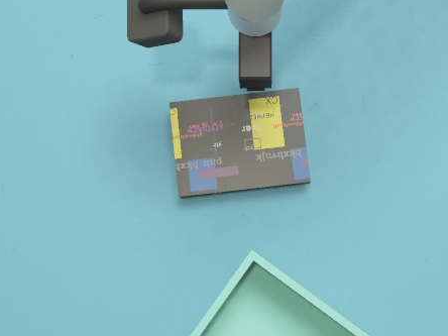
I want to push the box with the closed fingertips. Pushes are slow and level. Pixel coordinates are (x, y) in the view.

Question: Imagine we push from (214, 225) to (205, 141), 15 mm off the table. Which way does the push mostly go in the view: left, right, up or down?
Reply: up

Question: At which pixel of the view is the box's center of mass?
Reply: (239, 143)

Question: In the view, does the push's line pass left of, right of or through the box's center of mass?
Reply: Left of it

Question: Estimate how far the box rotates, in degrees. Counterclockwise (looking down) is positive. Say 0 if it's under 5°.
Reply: -33
